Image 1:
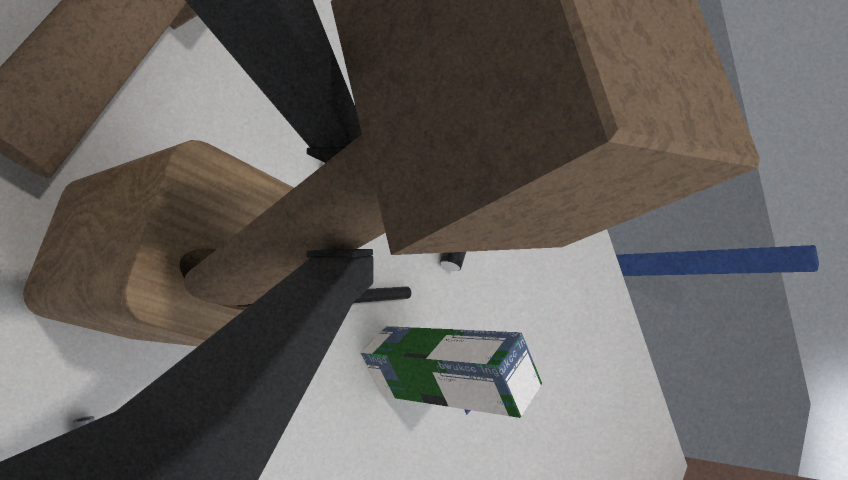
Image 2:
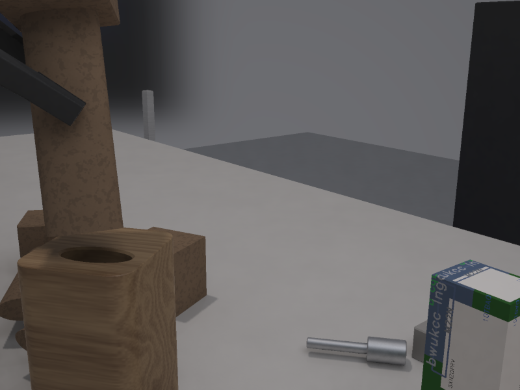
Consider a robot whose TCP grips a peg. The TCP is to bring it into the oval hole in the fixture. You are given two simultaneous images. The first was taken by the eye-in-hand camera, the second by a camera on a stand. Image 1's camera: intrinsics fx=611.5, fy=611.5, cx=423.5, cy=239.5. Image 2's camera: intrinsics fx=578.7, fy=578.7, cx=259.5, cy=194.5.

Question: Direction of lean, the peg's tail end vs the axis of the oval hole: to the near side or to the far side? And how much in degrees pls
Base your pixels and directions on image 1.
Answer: near side, 6°
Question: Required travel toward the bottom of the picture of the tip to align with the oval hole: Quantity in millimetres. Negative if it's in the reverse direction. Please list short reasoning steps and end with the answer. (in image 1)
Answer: Tip at (238, 280), oval hole at (230, 278)
Gap along the axis ≈ 10.3 mm
Pushed straight in, it lands at (220, 281)
Its miss has a component of 2.5 px toward the bottom of the picture
Scale that way ≈ 3.35 px/mm
Offset = 2.5 / 3.35 = 0.7 mm
Answer: -0.7
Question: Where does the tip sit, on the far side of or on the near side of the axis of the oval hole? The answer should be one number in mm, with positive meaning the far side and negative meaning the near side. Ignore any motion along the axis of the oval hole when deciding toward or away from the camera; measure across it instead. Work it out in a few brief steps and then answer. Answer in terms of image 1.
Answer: Image 1: tip at (238, 280), oval hole at (230, 278)
Image 2: tip at (85, 232), oval hole at (96, 254)
Let g be the gap along the axis, d the offset away from image 1's camera, and s the offset downward in image 1
s ≈ 0.7 mm
In image 1 it looks 2.1 mm out along the axis: 0.51 g + 0.86 d = 2.1
In image 2 it looks 9.6 mm out along the axis: 0.94 g - 0.07 d - 0.35 s = 9.6
Solving: g = 10.2 mm, d = -3.6 mm
Answer: -3.6
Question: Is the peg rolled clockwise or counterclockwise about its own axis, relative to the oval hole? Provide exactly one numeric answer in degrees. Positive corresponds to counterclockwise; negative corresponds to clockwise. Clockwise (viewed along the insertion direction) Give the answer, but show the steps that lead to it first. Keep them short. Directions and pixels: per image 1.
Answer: Across its tip, its midline runs from (234, 256) to (243, 304)
Matched to the oval hole, that would run from (242, 257) to (234, 303)
So it's rolled about 20° counterclockwise
Answer: 20
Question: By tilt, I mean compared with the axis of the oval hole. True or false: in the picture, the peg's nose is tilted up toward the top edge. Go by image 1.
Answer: False
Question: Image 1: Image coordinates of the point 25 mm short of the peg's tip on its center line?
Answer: (280, 252)
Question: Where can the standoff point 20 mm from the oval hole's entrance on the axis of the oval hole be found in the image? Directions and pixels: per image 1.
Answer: (269, 276)
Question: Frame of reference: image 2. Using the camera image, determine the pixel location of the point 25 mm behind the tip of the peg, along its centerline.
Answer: (78, 172)
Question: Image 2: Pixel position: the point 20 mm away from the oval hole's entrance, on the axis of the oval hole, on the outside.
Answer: (92, 209)
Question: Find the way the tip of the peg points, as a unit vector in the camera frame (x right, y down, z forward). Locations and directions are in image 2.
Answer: [0.12, 0.99, 0.01]
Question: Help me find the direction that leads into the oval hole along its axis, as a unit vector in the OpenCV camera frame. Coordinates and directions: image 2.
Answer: [-0.01, 0.96, 0.27]
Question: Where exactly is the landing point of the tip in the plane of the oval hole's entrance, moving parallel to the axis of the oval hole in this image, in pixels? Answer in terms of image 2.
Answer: (87, 255)
